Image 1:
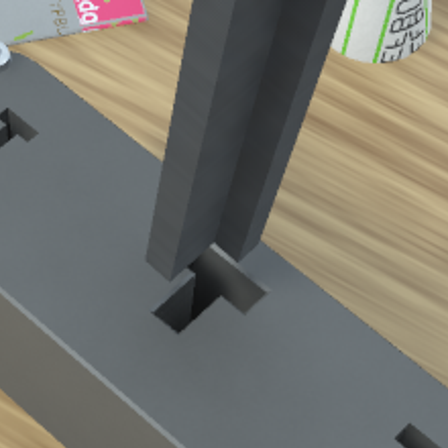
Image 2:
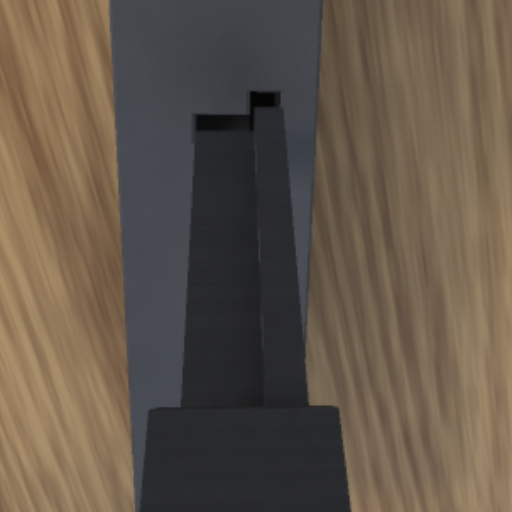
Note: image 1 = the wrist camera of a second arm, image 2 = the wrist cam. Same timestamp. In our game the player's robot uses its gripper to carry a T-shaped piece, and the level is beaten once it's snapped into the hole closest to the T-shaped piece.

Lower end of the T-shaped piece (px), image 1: [189, 245]
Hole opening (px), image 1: [199, 291]
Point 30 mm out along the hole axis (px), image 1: [216, 157]
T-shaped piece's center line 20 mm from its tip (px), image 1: [211, 157]
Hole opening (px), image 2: [237, 129]
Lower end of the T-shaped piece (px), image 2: [239, 139]
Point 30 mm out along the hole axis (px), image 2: [235, 233]
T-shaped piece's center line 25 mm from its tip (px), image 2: [240, 242]
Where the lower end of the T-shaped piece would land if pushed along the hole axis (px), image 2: [239, 114]
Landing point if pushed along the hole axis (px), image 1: [186, 277]
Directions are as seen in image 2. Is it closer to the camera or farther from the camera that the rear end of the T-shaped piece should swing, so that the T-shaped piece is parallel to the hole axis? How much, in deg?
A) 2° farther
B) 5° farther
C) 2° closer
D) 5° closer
D
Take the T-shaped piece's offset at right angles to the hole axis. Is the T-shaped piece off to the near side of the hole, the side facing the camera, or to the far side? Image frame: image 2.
near
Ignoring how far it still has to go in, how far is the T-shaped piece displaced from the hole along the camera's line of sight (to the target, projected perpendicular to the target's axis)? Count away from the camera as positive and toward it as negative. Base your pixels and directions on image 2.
-3 mm
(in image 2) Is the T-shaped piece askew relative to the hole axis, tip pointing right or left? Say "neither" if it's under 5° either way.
neither
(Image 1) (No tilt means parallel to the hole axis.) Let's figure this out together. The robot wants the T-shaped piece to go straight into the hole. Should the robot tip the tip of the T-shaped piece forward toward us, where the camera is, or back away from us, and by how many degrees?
Forward toward us, 2 degrees.
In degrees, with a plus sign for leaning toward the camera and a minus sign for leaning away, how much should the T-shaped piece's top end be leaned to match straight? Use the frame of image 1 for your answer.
-2°
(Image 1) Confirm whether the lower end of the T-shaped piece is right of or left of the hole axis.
Left
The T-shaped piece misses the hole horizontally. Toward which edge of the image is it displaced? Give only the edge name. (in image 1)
left
